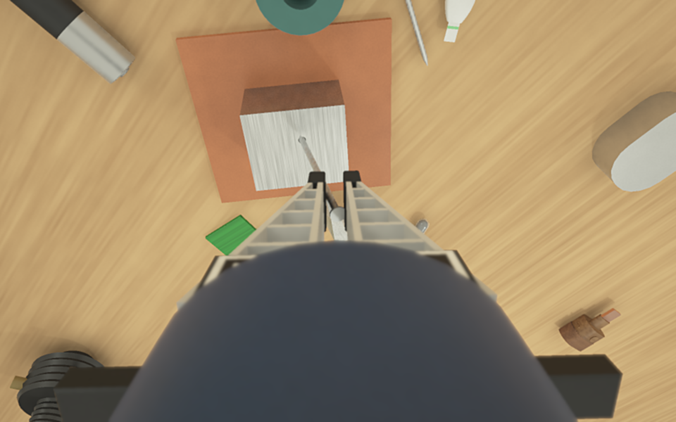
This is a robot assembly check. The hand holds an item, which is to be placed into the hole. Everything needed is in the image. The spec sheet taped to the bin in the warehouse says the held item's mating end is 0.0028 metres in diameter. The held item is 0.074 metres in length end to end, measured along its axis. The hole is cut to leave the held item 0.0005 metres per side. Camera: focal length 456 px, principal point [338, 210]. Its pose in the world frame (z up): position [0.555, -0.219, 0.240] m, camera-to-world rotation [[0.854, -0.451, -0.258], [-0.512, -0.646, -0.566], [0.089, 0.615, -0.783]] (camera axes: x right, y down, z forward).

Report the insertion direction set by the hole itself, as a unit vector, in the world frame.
[0.00, 0.00, -1.00]
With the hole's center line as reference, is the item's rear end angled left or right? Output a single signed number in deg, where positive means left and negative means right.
-9.9
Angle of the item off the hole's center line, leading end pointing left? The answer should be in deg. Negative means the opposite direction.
+9.9
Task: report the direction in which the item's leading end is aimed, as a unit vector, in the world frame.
[-0.19, 0.01, -0.98]
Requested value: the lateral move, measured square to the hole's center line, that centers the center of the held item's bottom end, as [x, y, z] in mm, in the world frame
[-0.9, -3.4, 0.0]
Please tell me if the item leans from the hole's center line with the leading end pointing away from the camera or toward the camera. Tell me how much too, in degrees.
5.1° away
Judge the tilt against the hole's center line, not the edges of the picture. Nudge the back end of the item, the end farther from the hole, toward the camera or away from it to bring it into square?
Away from it
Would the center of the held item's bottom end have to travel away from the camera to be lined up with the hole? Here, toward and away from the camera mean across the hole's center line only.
Yes
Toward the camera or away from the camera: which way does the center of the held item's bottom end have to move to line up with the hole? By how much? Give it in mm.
3.3 mm away
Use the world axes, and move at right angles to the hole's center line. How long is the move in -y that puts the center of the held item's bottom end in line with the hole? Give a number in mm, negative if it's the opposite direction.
+3.4
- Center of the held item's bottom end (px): [300, 135]
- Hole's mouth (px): [302, 140]
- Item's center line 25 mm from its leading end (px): [310, 157]
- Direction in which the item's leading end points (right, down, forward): [-0.26, -0.53, 0.81]
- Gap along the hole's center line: 1.7 mm
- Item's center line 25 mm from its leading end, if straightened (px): [301, 162]
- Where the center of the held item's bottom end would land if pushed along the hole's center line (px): [299, 134]
